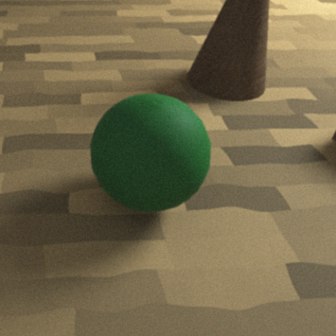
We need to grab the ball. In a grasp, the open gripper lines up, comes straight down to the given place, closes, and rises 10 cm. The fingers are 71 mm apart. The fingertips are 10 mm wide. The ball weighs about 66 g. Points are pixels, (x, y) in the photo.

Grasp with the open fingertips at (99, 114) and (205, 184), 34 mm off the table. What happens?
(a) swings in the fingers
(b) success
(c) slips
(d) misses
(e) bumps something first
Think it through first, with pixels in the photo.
Way in: clear.
The fingers overlap it by 26 mm from their tips.
Width at the pads: 57 mm
Once gripped, the pads press on it about 10° from head-on.
Weight: about 66 g
Center of mass: (148, 152), 1 mm horizontally from the middle of where it's gripped
The pads can hold that.
Answer: b
